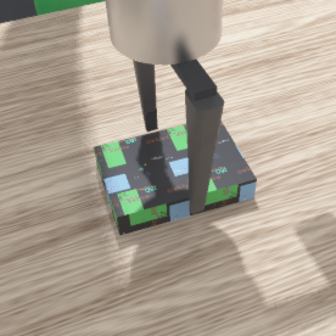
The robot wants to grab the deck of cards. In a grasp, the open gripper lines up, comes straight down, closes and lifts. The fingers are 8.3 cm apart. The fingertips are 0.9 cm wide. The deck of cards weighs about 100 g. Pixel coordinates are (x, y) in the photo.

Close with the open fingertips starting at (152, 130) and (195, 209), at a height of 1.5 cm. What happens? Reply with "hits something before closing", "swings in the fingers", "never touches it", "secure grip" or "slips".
secure grip
